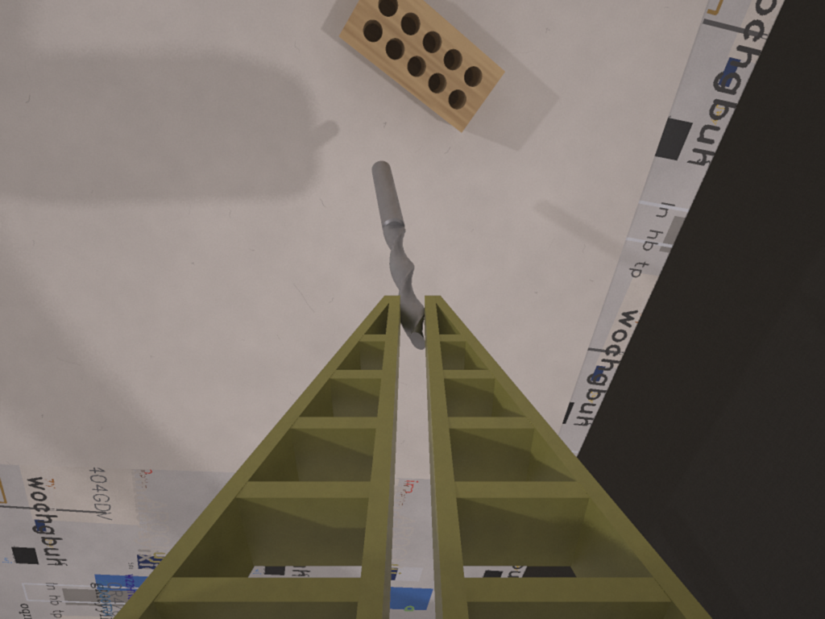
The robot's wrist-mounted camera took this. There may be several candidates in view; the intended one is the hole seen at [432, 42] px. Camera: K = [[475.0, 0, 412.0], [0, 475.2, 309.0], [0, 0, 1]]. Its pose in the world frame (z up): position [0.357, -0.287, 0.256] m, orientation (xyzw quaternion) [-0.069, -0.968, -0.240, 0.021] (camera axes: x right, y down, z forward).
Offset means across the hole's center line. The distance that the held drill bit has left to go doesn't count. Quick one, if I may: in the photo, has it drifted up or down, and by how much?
Down, 45 mm
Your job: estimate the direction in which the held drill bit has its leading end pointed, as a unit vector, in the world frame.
[0.04, -0.30, -0.95]
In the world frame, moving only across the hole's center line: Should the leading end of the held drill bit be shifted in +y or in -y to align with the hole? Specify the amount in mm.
-y, 42 mm
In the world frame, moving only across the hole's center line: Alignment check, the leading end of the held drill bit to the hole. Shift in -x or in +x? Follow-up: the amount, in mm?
-x, 29 mm
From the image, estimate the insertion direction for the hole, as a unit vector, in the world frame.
[0.00, 0.00, -1.00]
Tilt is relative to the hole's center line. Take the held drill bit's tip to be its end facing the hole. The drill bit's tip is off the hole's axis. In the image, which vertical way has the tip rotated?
Up
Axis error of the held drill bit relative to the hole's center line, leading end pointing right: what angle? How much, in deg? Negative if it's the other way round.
-5
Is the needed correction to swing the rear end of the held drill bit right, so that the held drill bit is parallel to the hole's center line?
no
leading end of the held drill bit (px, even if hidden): [381, 168]
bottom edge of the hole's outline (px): [432, 53]
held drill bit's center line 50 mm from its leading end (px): [397, 244]
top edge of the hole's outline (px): [432, 31]
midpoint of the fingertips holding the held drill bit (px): [412, 309]
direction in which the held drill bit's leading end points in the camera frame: [-0.15, -0.69, 0.70]
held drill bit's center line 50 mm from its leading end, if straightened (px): [383, 201]
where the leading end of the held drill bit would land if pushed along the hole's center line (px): [379, 152]
